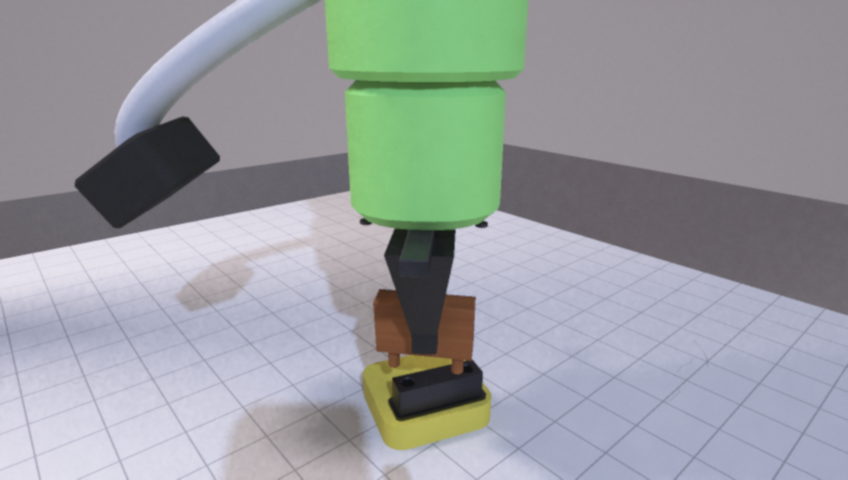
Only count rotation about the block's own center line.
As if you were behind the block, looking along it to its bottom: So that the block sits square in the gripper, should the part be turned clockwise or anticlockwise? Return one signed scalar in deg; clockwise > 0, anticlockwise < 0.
-5

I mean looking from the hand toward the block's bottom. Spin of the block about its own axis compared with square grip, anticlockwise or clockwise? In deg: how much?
5° clockwise

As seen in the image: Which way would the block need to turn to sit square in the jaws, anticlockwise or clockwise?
anticlockwise

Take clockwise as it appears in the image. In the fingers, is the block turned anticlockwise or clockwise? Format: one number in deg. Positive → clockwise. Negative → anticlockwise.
5
